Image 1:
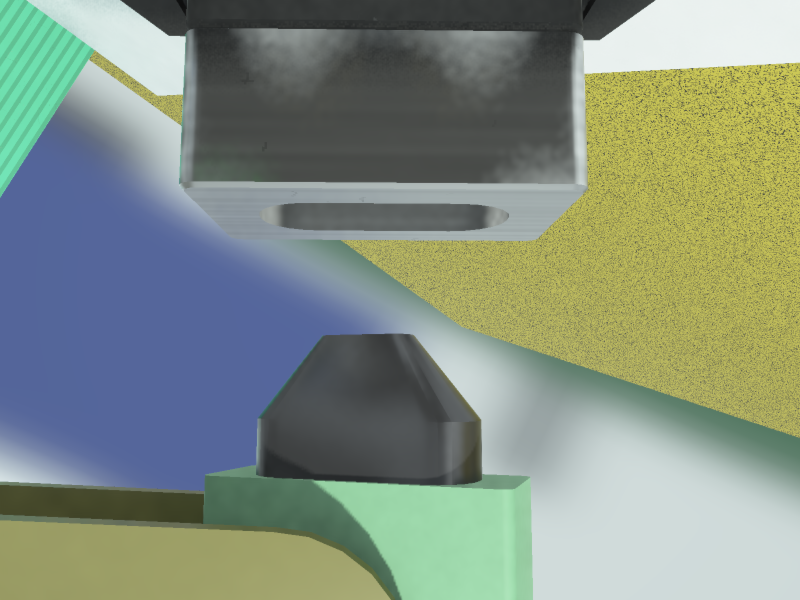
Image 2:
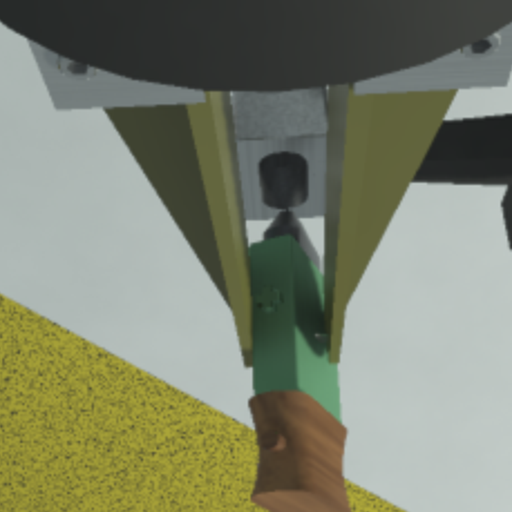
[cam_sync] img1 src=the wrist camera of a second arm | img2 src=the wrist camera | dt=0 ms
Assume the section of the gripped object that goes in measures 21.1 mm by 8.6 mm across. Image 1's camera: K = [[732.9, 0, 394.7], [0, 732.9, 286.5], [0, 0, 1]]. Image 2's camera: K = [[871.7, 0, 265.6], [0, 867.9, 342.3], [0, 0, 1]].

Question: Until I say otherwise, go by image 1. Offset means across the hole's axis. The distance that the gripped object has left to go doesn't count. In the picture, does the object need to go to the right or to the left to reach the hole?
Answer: It needs to go to the right.
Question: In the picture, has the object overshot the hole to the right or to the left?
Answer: It has overshot to the left.
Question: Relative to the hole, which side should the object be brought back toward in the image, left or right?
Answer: Right
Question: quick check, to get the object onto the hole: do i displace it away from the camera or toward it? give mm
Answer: away from the camera, 1.2 mm
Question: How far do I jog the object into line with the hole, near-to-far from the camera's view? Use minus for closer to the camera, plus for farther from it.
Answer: +1.2 mm
